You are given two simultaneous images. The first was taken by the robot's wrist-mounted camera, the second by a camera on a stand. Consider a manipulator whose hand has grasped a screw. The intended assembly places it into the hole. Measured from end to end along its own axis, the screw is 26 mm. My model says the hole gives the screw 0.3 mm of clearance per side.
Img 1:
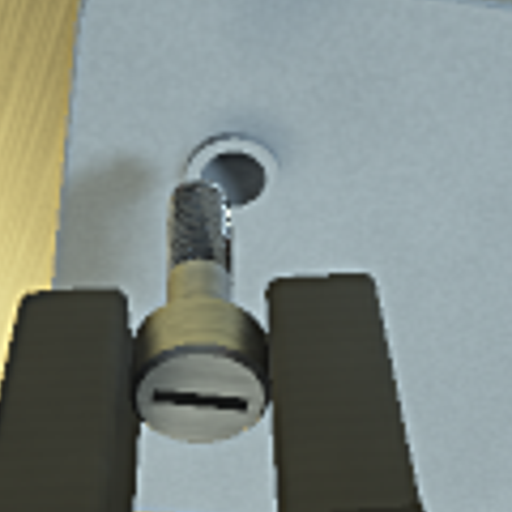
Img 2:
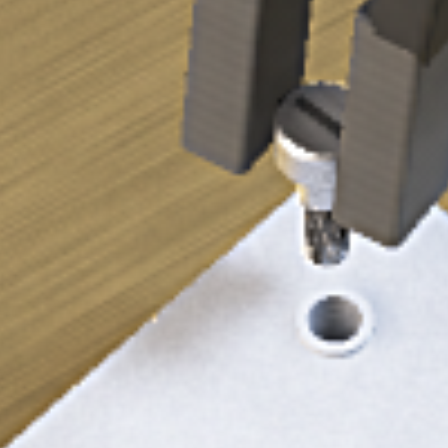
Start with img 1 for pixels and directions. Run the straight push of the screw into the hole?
No. Shift the screw 3 mm to the right and 3 mm further from the camera. Then guide it straight in.
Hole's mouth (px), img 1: [232, 179]
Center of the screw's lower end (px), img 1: [199, 204]
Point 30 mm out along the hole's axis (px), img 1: [241, 393]
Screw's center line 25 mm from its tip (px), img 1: [200, 394]
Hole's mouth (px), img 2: [334, 319]
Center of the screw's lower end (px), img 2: [324, 248]
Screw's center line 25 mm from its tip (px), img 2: [321, 121]
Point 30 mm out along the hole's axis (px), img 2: [332, 168]
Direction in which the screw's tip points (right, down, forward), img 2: [0.04, 0.73, 0.68]
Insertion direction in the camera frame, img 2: [0.03, 0.73, 0.68]
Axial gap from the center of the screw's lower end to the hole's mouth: 8 mm
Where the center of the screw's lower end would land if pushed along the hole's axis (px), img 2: [325, 287]
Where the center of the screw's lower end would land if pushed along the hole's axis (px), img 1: [198, 153]

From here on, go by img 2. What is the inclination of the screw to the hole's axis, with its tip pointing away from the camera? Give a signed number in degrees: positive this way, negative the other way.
0.0

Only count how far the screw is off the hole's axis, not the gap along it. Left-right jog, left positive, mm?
-1 mm
